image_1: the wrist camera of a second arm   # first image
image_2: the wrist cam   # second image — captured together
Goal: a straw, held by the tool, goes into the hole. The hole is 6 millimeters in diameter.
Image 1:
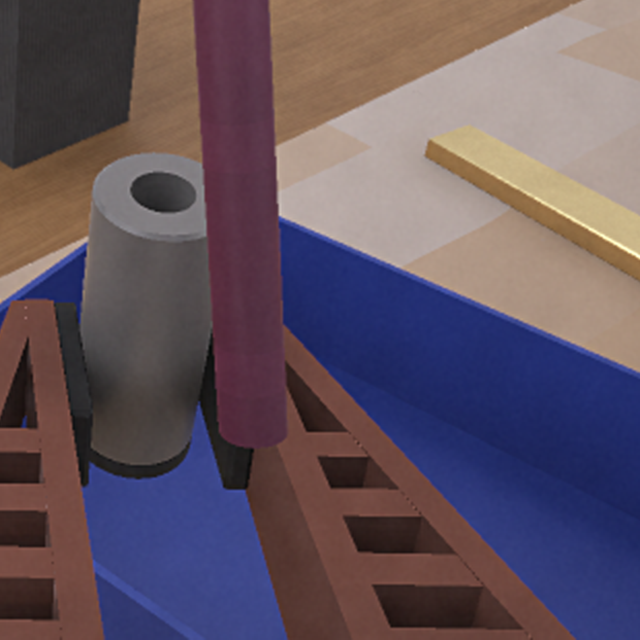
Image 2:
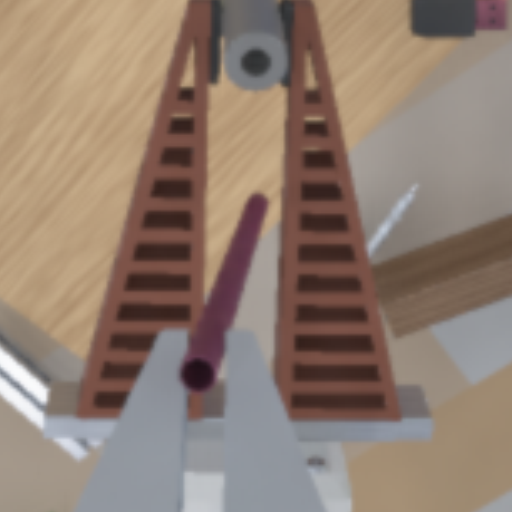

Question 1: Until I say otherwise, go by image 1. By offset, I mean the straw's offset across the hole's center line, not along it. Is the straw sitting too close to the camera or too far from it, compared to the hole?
Too close

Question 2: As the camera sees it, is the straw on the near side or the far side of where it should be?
the near side

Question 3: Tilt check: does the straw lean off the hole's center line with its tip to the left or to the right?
right

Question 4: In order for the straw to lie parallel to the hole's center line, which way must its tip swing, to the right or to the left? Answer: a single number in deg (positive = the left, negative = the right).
12

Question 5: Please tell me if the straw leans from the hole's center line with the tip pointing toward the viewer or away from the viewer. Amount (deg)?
17 deg toward

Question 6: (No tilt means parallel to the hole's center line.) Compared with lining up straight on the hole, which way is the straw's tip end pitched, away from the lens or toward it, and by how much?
Toward the lens, 17°
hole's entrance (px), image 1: [163, 192]
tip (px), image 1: [253, 430]
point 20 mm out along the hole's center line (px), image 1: [189, 2]
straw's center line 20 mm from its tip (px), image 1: [239, 159]
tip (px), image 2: [257, 203]
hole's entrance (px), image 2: [255, 62]
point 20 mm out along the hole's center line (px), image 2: [260, 105]
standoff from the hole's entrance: 3.1 mm
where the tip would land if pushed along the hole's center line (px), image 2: [256, 196]
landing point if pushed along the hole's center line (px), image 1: [246, 458]
